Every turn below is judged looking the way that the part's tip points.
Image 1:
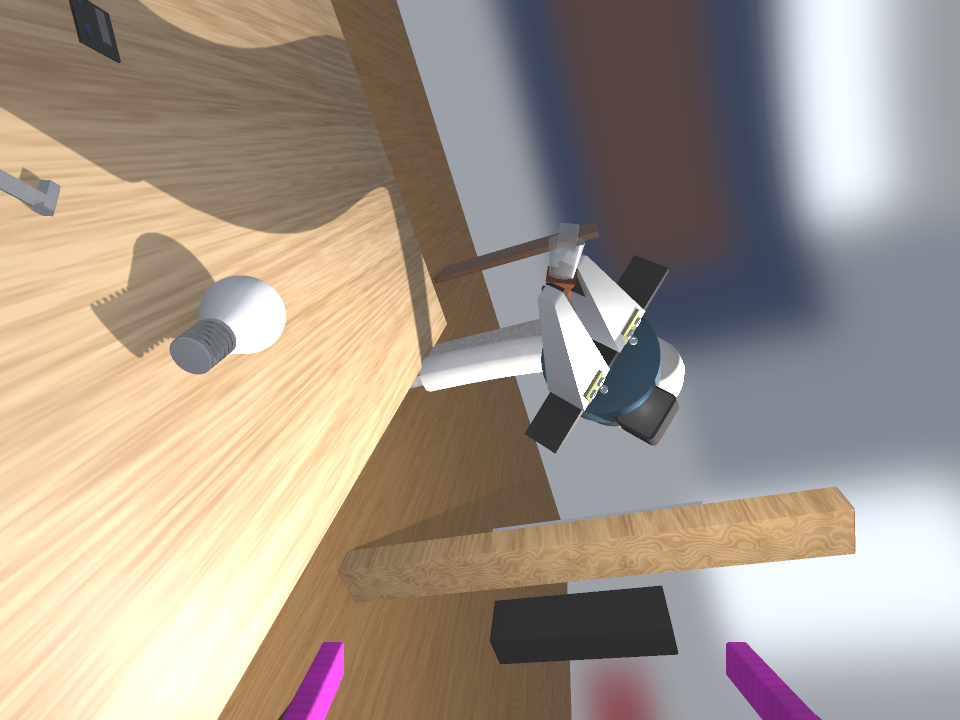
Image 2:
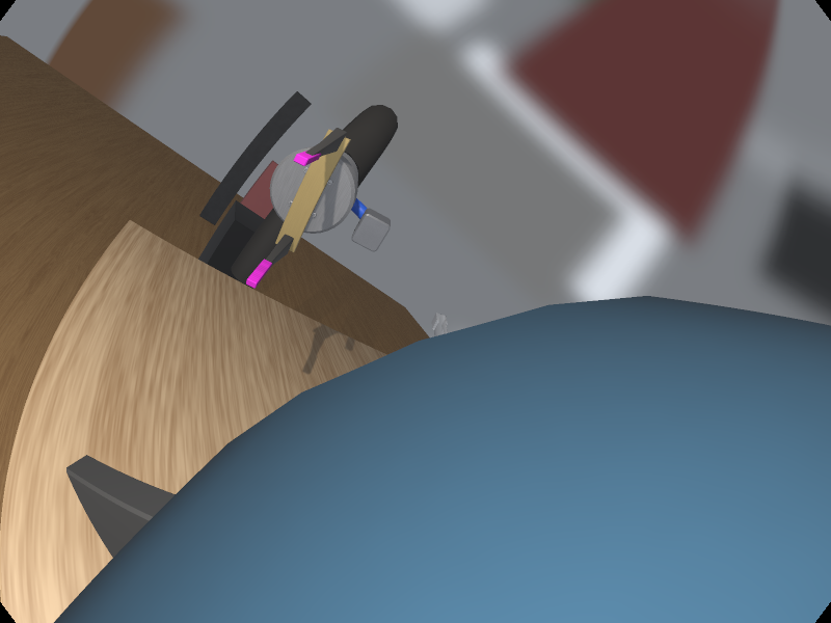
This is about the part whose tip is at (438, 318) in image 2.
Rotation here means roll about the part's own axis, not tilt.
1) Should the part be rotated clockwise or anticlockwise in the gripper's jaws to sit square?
Anticlockwise
